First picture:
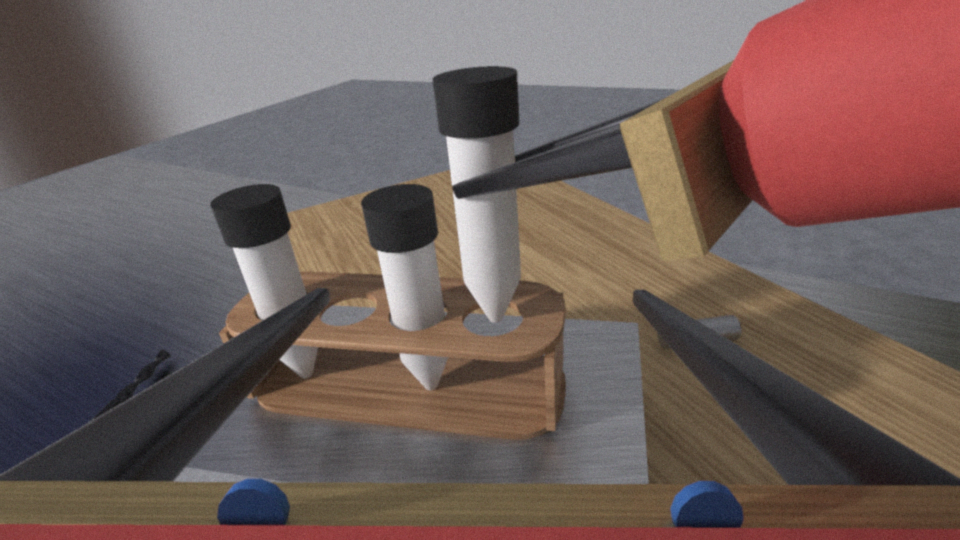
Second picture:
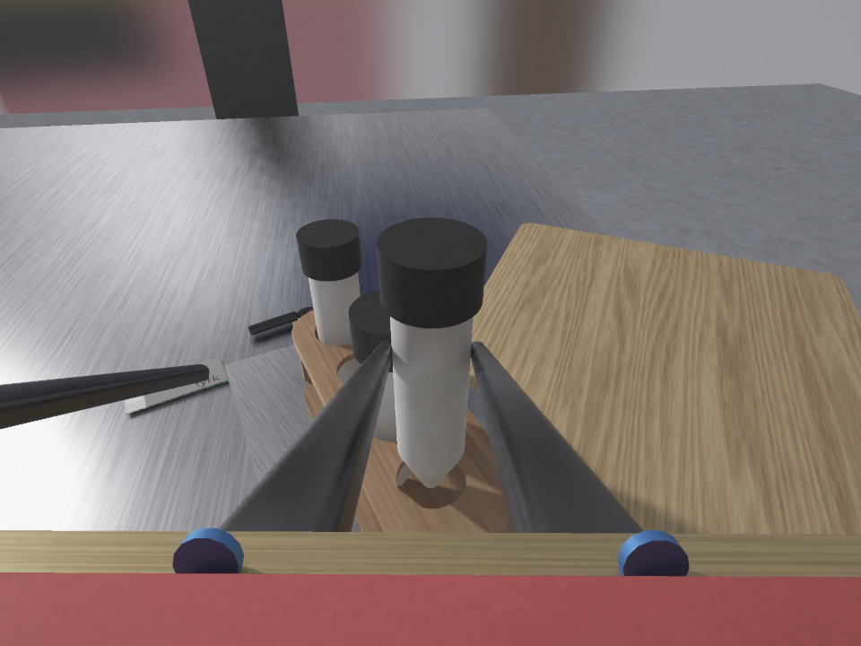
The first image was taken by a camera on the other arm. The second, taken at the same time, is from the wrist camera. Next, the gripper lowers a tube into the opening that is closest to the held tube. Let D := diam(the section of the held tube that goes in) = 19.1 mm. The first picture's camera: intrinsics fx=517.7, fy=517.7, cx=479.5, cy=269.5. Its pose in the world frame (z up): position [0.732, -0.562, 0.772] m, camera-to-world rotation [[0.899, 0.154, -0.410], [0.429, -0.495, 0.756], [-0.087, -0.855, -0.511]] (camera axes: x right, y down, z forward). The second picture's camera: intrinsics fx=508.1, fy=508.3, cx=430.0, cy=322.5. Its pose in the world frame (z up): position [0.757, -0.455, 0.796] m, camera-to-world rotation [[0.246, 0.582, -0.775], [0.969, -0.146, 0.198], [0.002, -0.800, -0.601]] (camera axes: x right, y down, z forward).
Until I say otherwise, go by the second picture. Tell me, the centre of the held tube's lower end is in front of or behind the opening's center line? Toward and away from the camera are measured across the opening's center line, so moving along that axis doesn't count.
in front
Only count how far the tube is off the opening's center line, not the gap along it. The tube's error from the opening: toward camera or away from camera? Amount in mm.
Toward camera, 2 mm.
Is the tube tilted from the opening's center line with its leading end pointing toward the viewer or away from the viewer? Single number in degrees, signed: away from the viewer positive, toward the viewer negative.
0
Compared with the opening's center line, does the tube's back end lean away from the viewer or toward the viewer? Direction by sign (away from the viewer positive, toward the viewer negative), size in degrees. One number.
0
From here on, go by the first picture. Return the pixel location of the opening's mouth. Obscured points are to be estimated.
[492, 317]
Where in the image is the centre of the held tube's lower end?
[495, 318]
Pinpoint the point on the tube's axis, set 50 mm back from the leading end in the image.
[484, 183]
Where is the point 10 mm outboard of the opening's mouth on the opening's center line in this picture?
[490, 293]
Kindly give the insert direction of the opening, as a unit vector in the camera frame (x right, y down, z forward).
[0.09, 0.86, 0.51]
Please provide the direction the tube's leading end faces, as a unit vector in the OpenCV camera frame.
[0.09, 0.86, 0.51]
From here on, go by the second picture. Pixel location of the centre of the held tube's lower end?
[430, 481]
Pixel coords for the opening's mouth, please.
[431, 477]
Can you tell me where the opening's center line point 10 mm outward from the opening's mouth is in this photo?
[431, 456]
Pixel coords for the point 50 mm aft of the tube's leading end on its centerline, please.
[431, 355]
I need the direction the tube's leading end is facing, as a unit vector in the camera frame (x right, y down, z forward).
[0.00, 0.80, 0.60]
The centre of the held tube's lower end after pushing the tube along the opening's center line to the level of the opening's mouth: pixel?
[430, 481]
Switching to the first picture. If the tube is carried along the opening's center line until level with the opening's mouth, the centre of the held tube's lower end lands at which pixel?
[496, 318]
